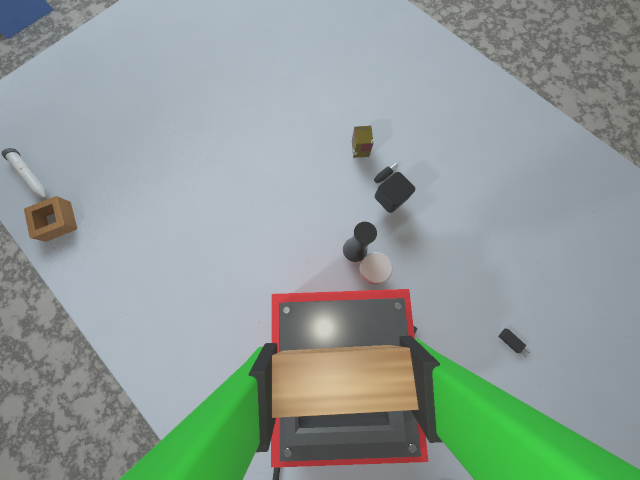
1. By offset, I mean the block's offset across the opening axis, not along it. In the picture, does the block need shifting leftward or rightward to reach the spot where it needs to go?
It needs shifting rightward.
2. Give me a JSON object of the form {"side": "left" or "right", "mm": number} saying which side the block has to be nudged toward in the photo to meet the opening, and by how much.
{"side": "right", "mm": 5.3}
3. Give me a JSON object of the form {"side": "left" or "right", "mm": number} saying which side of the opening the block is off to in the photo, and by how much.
{"side": "left", "mm": 5.3}
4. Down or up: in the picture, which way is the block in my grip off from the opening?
up
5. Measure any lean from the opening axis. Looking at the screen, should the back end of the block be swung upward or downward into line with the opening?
downward
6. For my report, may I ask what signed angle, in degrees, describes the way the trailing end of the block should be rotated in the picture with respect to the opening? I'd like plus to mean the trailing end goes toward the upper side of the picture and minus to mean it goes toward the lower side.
-5°
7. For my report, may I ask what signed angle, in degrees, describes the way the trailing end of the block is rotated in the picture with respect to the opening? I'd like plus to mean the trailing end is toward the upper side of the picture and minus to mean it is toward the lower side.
+5°
